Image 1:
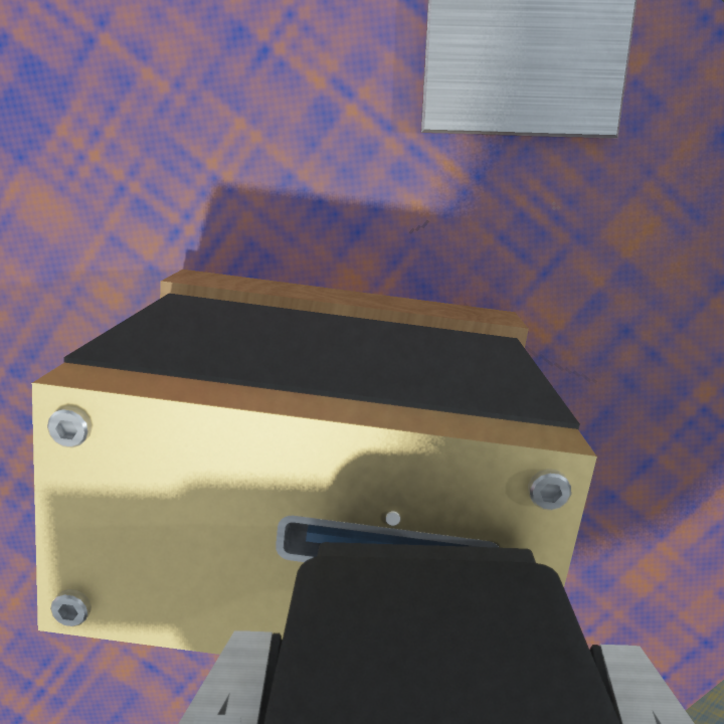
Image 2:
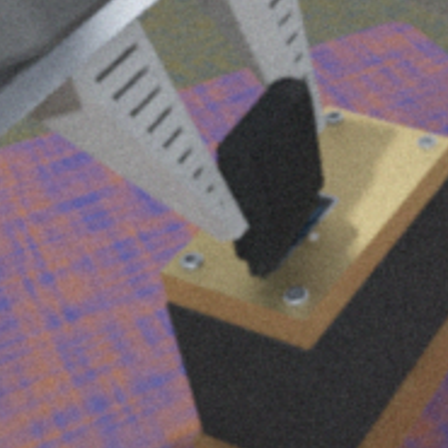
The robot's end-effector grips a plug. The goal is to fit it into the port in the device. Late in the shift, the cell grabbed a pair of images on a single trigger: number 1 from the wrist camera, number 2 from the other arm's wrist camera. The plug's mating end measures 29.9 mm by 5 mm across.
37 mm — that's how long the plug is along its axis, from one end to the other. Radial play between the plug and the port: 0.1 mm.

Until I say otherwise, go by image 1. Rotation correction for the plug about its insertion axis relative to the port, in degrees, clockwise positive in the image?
+6

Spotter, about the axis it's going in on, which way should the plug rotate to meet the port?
Clockwise

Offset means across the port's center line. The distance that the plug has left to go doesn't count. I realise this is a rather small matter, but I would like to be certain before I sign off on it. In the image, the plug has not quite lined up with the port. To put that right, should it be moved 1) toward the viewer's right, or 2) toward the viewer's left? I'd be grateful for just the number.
2

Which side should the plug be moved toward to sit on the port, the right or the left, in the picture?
left
